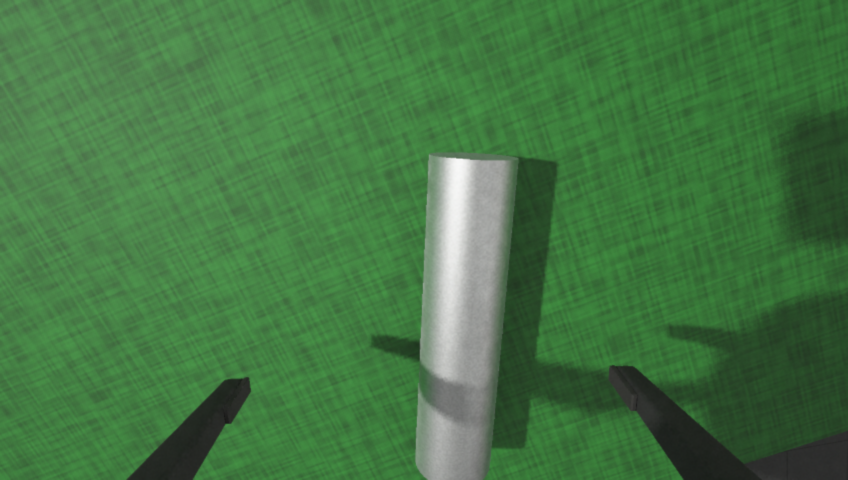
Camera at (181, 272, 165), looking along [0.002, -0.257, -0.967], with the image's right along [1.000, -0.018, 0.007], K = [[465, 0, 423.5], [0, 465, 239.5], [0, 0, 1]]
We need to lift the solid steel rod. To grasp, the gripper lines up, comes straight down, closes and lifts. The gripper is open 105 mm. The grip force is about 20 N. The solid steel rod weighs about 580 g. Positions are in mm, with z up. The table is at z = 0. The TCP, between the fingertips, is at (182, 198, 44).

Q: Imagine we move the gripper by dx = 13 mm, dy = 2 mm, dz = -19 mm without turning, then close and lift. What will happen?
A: It slips out of the fingers as they lift.

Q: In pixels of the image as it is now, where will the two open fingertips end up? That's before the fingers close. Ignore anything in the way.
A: (310, 345) and (626, 335)

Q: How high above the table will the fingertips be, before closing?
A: 25 mm
